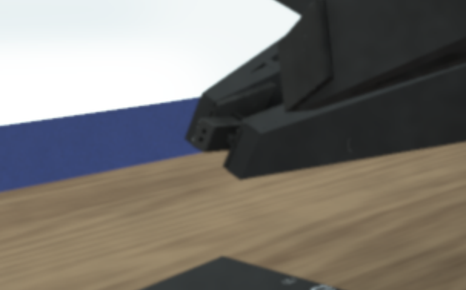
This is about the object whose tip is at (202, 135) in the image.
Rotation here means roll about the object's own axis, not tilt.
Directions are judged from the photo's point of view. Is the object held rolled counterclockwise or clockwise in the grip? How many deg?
Counterclockwise, 7 degrees

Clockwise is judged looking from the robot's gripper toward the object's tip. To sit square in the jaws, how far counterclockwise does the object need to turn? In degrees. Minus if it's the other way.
7

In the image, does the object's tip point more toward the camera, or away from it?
Toward

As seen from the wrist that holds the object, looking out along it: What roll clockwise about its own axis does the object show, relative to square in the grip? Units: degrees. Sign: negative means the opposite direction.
7

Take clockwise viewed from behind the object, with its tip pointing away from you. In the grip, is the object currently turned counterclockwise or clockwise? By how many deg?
Clockwise, 7 degrees
